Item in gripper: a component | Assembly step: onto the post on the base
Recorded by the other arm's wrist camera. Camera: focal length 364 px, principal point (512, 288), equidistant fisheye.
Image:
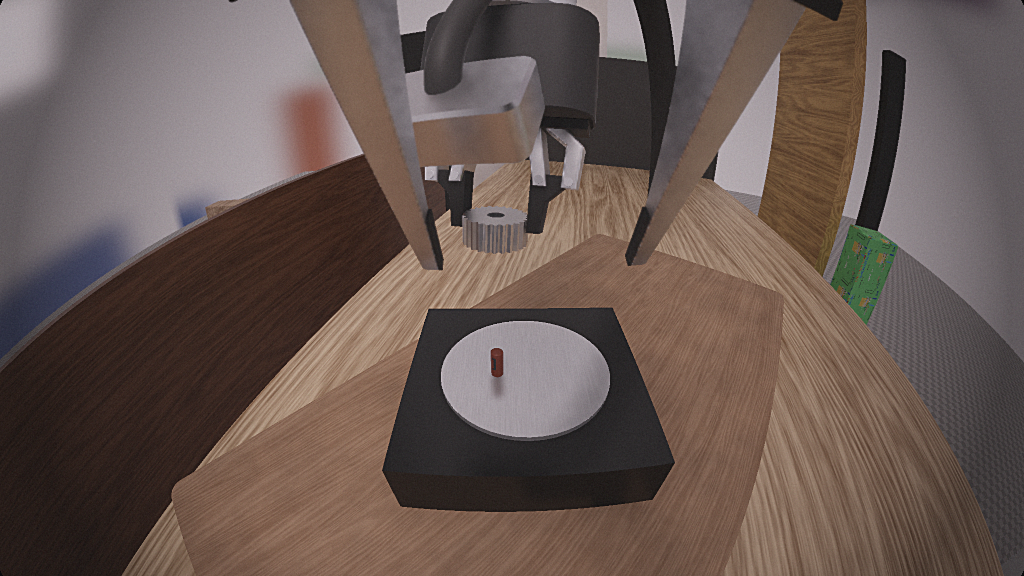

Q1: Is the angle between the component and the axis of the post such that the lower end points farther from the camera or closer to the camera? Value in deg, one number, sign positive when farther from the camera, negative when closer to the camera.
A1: -1

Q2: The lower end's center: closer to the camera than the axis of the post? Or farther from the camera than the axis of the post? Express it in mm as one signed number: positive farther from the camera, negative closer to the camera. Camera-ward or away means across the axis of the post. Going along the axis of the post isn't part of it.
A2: -3.8

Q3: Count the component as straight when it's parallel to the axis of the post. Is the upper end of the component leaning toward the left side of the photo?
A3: No

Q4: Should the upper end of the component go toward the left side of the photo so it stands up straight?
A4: Yes

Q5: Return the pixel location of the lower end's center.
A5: (495, 241)

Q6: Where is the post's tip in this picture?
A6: (496, 351)

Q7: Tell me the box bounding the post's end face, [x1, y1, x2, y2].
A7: [491, 347, 501, 354]

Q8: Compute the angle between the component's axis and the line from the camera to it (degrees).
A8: 69

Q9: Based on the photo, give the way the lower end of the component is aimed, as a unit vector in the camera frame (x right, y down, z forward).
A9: [-0.05, 0.88, 0.47]

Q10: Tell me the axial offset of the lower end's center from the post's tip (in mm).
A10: 80.5

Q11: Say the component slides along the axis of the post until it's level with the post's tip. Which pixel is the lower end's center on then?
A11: (497, 354)

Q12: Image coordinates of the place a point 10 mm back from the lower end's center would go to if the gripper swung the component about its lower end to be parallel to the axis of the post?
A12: (494, 224)
